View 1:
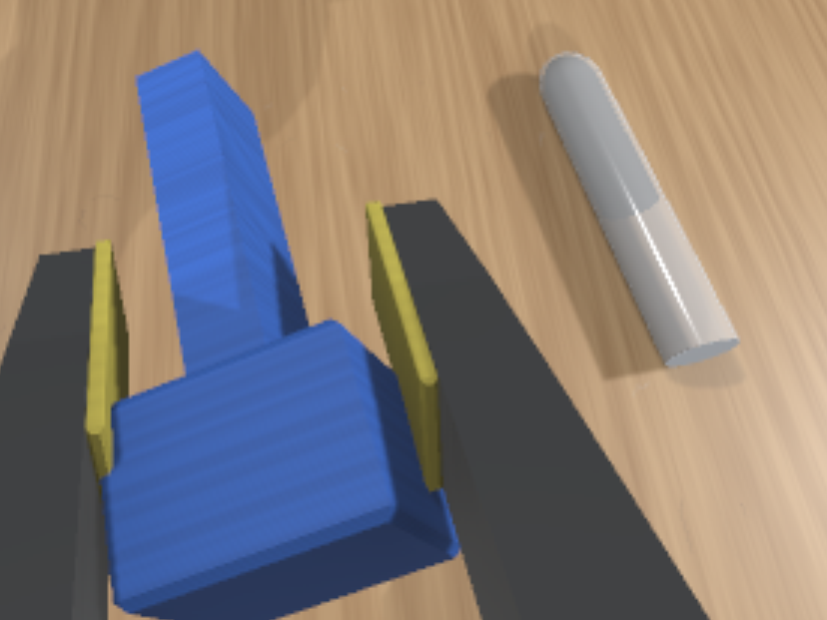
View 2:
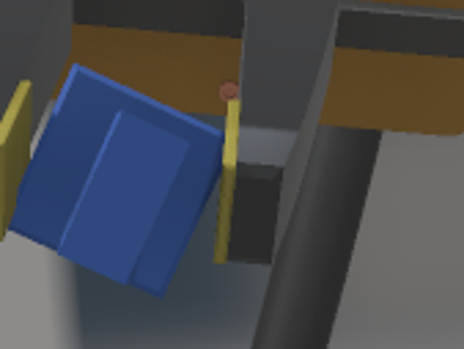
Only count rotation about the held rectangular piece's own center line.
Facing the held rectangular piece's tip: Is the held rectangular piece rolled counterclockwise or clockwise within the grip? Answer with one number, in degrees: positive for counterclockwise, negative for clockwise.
-20
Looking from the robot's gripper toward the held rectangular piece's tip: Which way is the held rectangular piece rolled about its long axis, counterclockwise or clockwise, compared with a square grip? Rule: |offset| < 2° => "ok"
Counterclockwise
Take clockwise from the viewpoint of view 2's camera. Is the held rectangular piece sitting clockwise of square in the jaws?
Yes
